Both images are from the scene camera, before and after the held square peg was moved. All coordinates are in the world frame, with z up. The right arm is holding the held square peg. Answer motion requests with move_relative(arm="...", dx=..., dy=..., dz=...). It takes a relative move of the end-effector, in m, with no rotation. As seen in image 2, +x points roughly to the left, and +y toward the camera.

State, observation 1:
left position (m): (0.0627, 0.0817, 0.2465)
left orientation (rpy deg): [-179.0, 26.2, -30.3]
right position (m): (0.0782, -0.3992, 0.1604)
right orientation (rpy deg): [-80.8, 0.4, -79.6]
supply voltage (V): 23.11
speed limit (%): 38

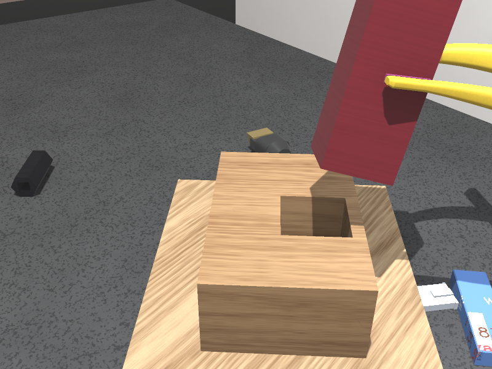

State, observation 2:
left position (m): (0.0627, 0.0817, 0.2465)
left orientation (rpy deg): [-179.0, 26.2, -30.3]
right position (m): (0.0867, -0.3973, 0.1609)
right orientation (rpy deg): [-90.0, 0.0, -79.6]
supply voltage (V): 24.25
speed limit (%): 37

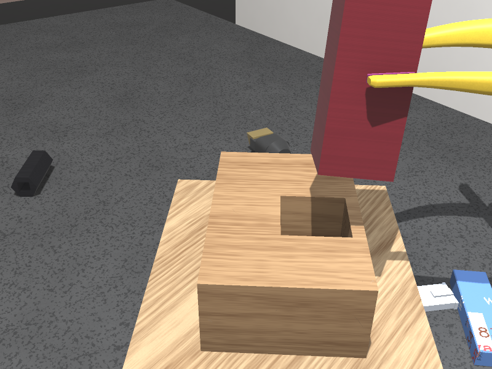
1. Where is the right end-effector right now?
(0.0867, -0.3973, 0.1609)
